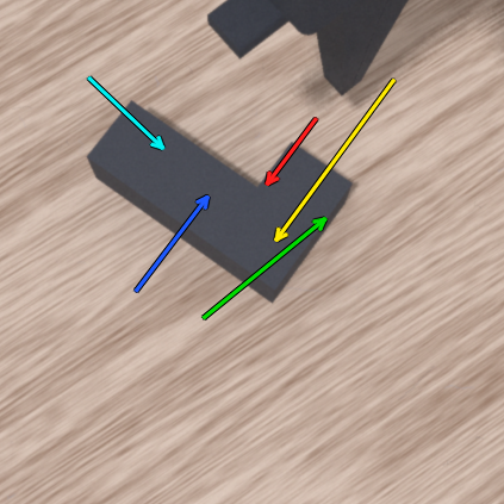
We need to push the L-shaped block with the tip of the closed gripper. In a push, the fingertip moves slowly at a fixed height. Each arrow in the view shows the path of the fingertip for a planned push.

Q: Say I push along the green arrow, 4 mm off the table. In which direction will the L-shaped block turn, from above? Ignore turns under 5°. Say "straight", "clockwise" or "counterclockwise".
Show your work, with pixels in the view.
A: The push goes from (204, 317) to (324, 219).
In the view, it goes mostly right.
The center of mass is at (222, 201). Projected to the push's height, it's at (223, 208).
The push's line passes below the center of mass.
Pushing right, below the center of mass, turns it counterclockwise.
Answer: counterclockwise
